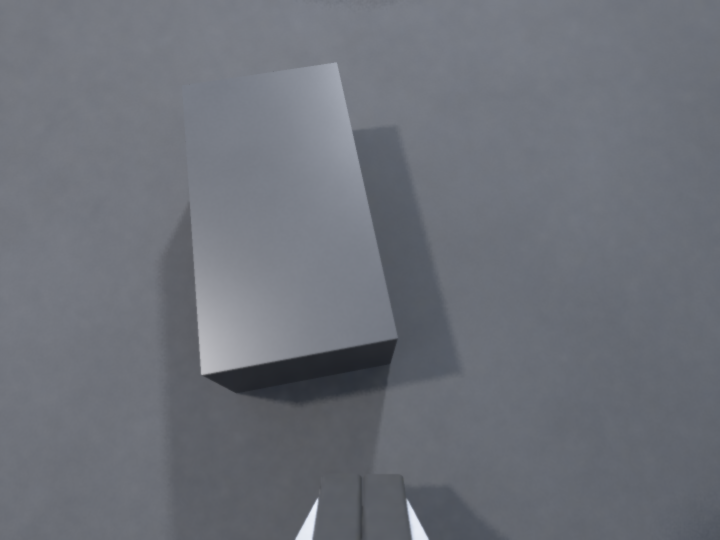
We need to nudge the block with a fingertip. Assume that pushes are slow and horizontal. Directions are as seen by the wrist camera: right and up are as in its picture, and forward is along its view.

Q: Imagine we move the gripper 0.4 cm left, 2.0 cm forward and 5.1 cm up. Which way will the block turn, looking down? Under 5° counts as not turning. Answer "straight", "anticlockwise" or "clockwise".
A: anticlockwise

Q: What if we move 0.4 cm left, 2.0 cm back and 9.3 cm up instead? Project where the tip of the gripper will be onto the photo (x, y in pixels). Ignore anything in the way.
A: (344, 74)

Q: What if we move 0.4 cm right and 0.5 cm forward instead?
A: (378, 481)
